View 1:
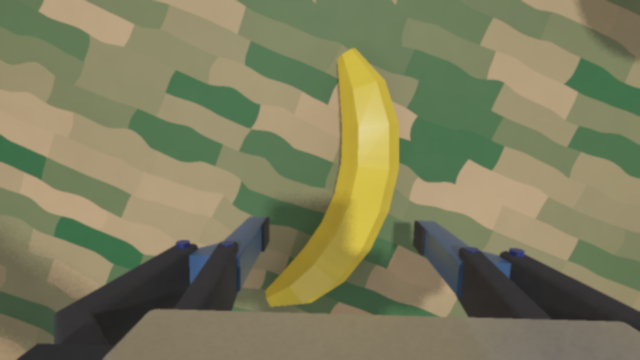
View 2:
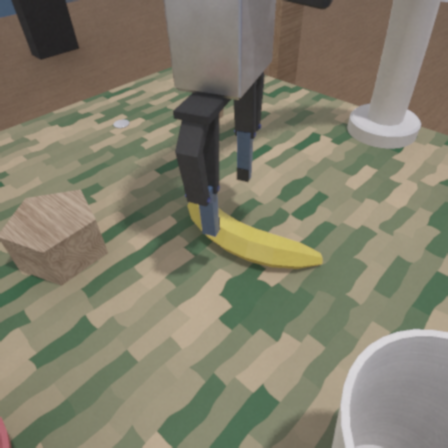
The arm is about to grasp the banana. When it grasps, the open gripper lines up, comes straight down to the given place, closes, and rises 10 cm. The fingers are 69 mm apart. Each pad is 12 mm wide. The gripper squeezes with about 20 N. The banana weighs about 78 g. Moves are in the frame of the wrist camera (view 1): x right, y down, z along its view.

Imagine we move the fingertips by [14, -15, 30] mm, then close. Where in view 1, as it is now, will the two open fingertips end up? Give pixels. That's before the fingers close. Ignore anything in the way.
[302, 194] and [423, 197]

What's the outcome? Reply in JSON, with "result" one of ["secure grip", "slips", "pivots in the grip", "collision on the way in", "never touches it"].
{"result": "secure grip"}
